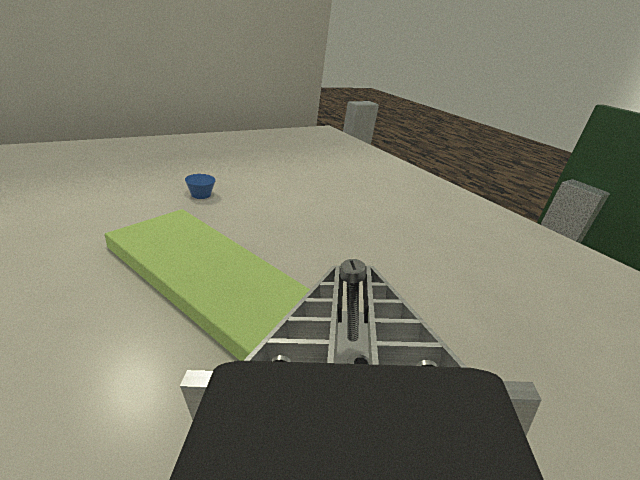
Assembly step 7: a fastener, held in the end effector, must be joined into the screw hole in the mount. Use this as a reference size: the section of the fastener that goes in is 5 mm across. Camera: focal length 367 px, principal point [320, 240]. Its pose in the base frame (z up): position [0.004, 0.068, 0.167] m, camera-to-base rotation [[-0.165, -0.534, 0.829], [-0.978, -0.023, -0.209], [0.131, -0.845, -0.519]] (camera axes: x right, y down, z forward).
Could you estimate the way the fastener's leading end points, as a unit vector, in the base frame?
[-0.04, -0.17, -0.98]

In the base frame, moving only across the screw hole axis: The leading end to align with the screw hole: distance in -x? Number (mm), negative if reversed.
7.7

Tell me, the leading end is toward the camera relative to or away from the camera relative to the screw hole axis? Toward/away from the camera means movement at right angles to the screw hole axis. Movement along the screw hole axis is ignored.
away

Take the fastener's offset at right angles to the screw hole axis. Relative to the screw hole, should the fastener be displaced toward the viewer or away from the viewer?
Toward the viewer

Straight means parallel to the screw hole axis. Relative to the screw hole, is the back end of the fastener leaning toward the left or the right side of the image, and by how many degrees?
Toward the left side, 10 degrees

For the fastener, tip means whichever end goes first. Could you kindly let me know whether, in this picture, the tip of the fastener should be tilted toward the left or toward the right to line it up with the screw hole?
The tip should be tilted toward the left.

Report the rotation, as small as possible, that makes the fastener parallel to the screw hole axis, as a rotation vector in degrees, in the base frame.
[10, -2, 0]

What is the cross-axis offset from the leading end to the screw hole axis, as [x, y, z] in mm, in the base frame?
[-7.7, -3.1, 0.0]

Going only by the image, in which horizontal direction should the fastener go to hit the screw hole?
Rightward

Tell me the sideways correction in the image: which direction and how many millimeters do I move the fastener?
Right, 6.2 mm
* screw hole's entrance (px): [361, 362]
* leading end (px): [352, 337]
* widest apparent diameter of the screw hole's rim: 15 px
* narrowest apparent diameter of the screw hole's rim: 11 px
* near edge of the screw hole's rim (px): [360, 367]
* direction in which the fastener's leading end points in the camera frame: [0.04, 0.86, 0.51]
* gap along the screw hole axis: 6.3 mm
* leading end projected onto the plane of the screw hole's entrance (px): [350, 348]
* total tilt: 10°
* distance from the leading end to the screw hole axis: 8.3 mm
